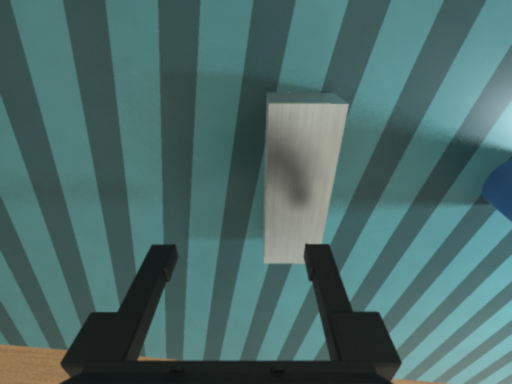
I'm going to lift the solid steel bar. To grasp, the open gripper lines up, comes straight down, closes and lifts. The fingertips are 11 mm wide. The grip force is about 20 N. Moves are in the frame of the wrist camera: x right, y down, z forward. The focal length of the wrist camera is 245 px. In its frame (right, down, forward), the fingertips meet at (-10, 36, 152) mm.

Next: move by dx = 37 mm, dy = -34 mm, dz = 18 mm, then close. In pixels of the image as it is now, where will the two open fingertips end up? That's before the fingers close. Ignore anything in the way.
(238, 194) and (352, 194)

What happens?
It's held firmly, and lifts cleanly.

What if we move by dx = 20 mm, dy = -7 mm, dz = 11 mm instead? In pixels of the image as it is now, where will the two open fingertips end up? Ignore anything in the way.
(213, 235) and (331, 235)

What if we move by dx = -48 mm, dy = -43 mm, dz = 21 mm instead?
(118, 182) and (229, 181)

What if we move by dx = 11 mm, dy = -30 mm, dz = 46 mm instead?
(209, 199) and (306, 198)

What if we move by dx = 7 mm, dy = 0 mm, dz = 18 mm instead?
(195, 243) and (309, 243)
